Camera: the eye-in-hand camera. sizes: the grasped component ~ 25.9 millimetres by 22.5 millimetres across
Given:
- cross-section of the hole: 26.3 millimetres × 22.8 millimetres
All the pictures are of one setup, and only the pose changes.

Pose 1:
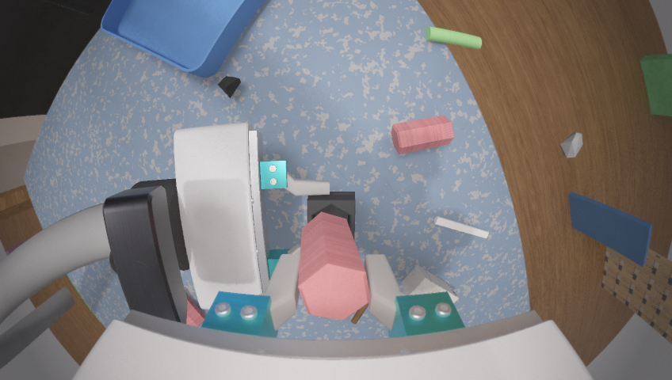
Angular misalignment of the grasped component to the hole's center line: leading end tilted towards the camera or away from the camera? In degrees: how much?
Towards, 6 degrees
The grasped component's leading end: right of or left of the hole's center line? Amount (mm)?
Left, 2 mm
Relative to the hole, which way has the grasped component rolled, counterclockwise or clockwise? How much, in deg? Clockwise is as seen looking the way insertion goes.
Counterclockwise, 12 degrees

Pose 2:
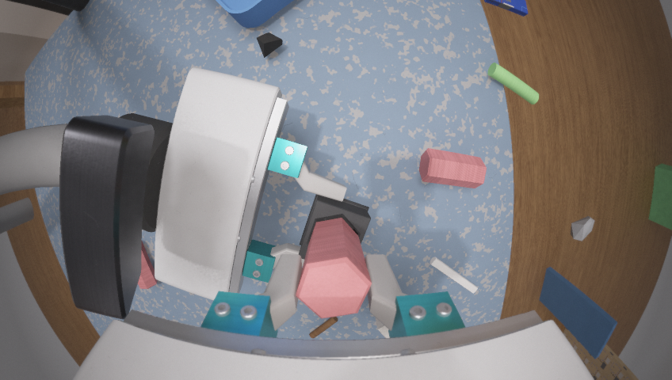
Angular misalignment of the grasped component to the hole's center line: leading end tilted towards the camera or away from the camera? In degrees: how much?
0 degrees
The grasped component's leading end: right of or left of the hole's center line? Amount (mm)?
0 mm
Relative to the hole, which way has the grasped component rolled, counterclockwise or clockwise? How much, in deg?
0 degrees

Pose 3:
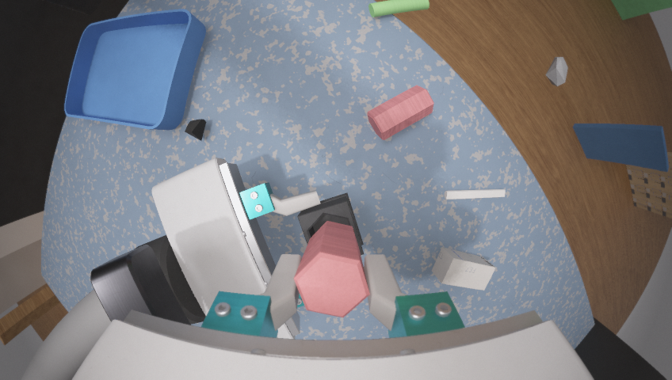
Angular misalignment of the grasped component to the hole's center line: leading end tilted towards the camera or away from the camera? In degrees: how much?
Away, 1 degree
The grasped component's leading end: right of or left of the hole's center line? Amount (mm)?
Right, 2 mm
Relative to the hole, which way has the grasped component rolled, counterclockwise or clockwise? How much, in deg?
Clockwise, 1 degree

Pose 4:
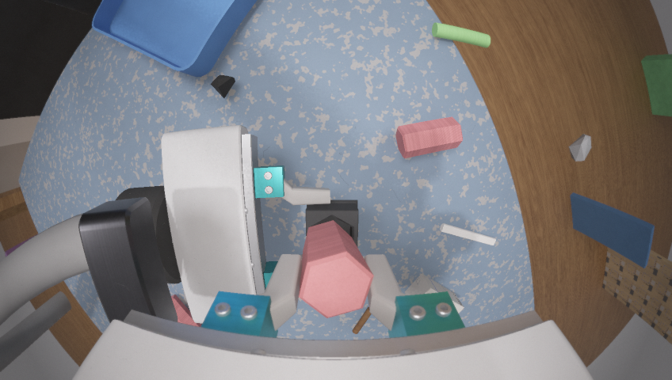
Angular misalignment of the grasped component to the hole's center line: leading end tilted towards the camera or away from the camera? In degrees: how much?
Away, 4 degrees
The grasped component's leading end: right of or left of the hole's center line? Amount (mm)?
Left, 3 mm
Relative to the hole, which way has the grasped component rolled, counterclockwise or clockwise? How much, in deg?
Clockwise, 14 degrees

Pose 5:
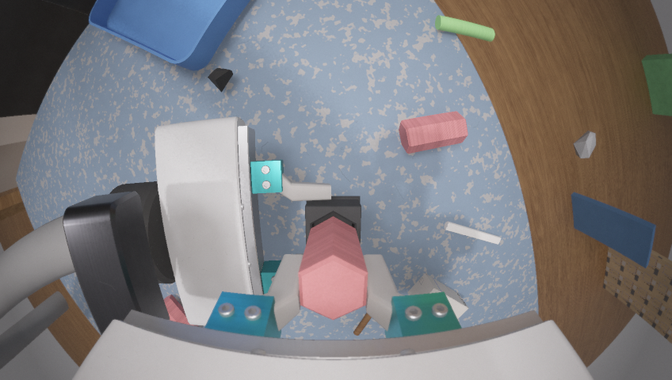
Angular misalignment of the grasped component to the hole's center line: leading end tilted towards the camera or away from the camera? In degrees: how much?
0 degrees
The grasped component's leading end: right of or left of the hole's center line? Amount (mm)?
0 mm
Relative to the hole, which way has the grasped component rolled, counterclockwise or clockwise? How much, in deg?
0 degrees

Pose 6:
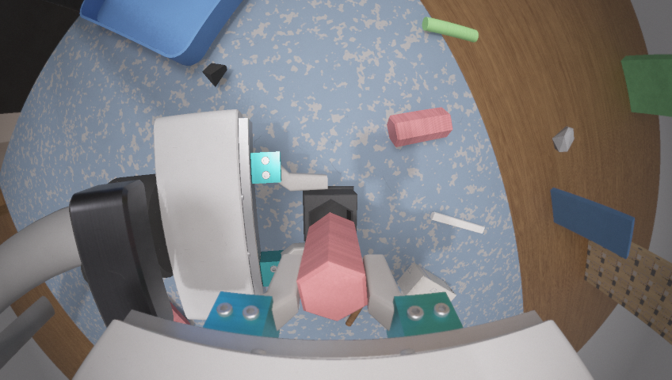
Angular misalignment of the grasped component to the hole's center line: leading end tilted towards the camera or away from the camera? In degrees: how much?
Towards, 3 degrees
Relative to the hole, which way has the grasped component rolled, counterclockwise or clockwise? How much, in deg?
Counterclockwise, 7 degrees

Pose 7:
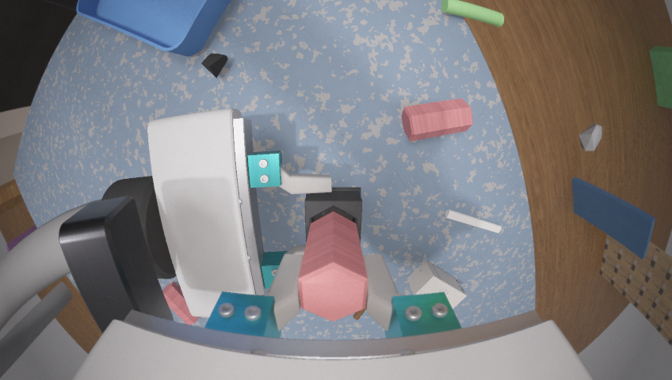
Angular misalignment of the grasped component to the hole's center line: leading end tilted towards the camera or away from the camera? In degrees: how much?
0 degrees
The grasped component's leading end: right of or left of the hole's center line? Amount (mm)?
0 mm
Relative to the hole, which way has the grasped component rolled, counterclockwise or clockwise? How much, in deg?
0 degrees

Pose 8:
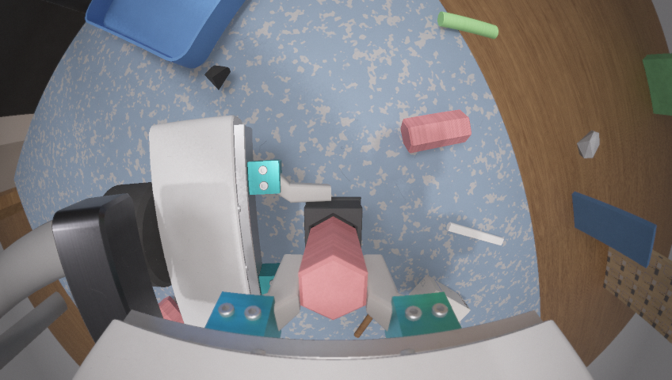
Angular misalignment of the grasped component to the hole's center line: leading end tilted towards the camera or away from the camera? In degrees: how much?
0 degrees
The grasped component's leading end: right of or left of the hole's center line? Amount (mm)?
0 mm
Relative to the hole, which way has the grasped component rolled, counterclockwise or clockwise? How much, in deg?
0 degrees
